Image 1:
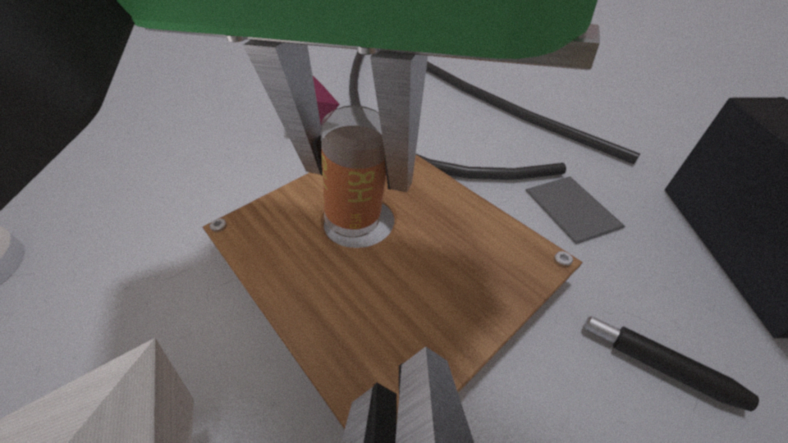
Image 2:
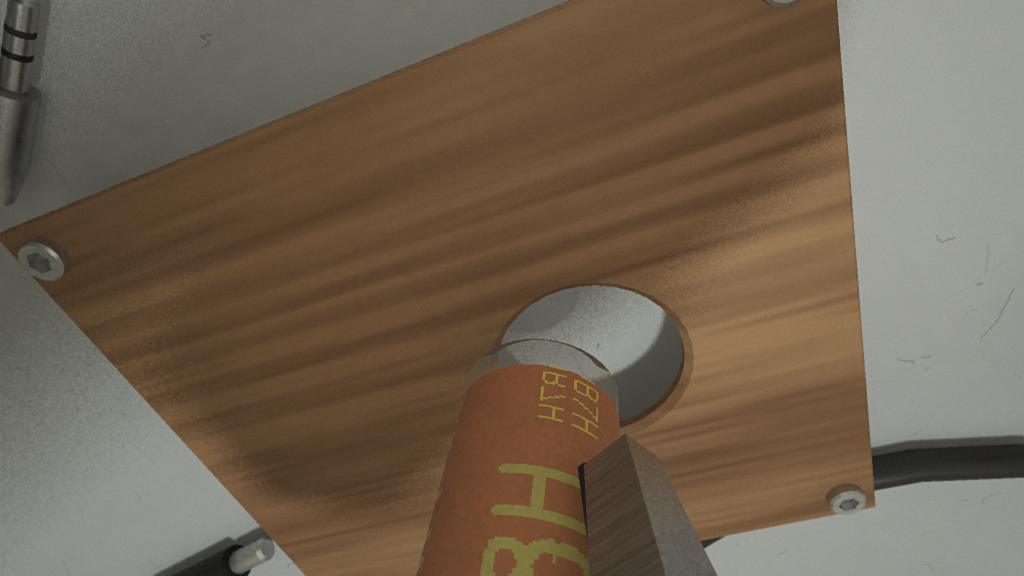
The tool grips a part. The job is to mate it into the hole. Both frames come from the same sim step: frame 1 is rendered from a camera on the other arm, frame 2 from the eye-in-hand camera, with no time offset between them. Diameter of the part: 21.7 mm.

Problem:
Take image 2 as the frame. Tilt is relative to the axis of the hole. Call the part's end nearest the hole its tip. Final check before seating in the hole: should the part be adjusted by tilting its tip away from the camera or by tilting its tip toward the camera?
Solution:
It should be adjusted by tilting its tip 6° away from the camera.
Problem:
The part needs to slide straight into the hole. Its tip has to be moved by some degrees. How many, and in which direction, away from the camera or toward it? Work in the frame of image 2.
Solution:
6 degrees, away from the camera.
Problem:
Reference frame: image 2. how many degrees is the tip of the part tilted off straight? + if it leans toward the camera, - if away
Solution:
+6°
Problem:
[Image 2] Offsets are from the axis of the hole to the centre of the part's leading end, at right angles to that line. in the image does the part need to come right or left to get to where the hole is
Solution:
right
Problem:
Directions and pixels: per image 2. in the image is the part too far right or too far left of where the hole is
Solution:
too far left
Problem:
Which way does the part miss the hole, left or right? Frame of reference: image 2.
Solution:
left
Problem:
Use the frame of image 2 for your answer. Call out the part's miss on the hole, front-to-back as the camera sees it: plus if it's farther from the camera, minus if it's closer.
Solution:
-5.4 mm
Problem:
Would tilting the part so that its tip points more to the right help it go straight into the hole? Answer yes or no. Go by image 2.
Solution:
no
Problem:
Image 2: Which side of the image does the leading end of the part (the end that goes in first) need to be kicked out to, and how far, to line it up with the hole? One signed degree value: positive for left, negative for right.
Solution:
6°
